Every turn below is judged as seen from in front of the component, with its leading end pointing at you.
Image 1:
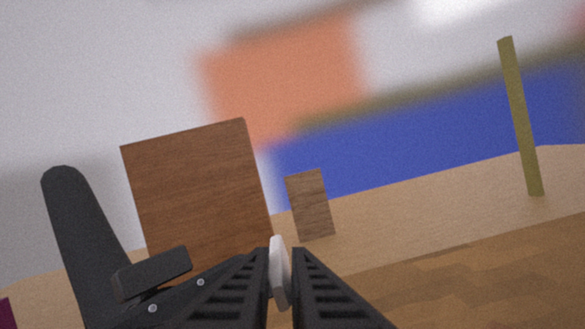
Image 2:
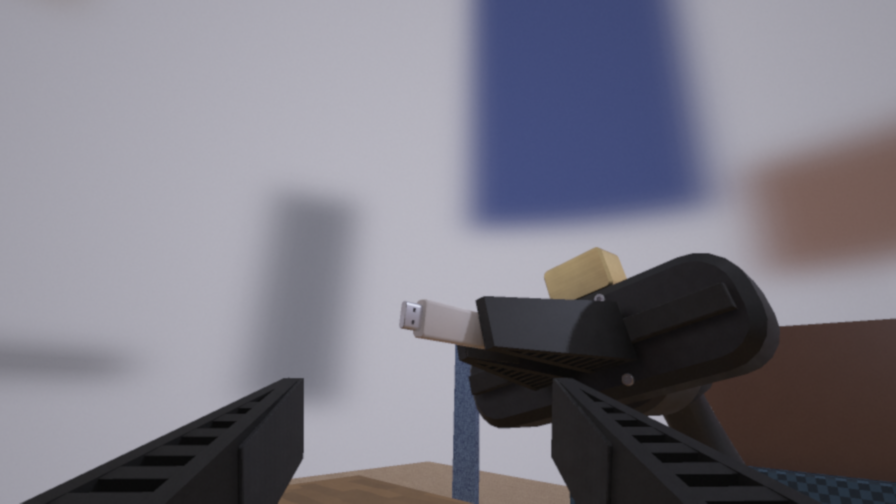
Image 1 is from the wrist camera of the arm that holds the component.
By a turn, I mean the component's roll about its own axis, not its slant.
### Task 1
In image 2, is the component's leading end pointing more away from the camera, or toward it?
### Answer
Toward

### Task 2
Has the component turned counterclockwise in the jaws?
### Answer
No

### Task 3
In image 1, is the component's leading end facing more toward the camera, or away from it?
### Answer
Away

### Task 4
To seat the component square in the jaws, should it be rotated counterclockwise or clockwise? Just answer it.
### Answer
Counterclockwise
